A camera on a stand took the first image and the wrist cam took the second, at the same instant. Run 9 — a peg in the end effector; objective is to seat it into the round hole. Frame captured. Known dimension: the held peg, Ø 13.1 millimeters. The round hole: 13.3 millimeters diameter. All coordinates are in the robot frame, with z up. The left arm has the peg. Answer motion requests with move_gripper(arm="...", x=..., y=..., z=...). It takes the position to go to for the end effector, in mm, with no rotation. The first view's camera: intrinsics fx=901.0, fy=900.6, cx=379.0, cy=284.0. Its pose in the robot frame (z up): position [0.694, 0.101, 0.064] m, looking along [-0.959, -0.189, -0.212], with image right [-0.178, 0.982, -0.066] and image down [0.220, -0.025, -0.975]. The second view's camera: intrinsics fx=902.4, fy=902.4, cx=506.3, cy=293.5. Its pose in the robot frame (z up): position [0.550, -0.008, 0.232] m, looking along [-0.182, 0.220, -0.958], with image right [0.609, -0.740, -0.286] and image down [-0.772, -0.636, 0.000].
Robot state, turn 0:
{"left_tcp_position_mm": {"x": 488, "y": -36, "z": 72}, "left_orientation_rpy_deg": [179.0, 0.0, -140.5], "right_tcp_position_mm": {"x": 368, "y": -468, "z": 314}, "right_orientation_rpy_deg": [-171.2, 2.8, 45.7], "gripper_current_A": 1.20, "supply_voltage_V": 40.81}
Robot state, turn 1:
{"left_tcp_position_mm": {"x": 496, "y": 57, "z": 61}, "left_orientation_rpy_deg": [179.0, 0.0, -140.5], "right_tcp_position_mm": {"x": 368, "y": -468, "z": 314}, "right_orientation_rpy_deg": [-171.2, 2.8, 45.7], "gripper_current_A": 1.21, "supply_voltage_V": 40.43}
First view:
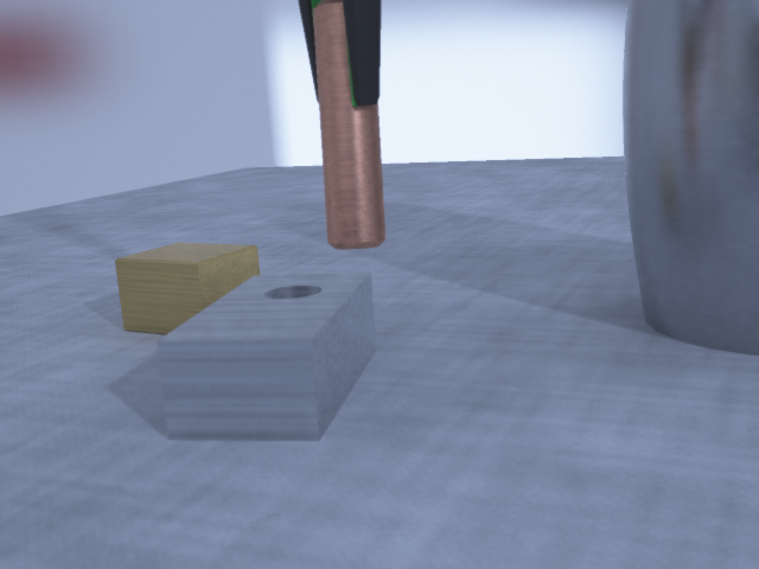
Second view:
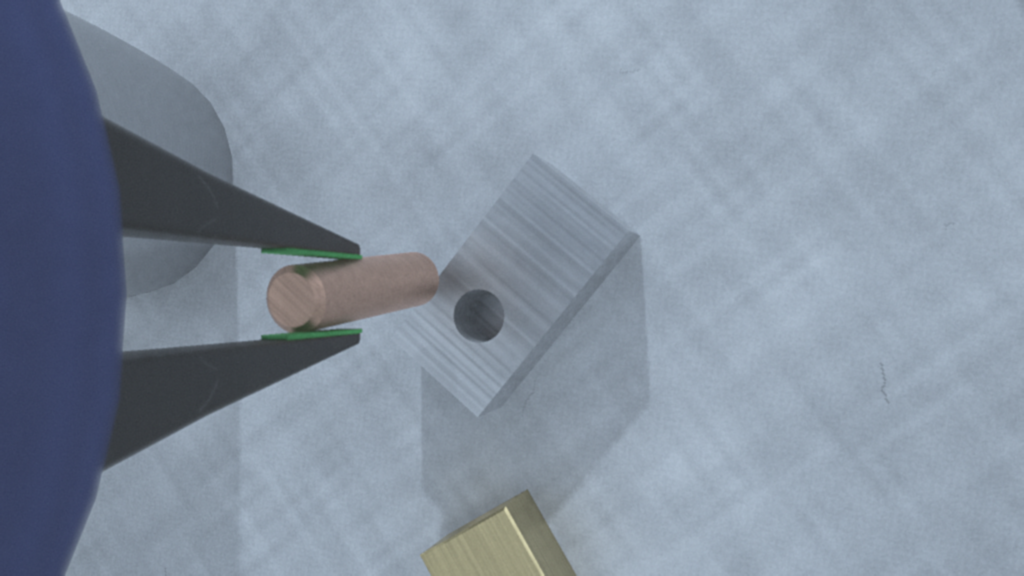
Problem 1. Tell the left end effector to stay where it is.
move_gripper(arm="left", x=496, y=57, z=61)
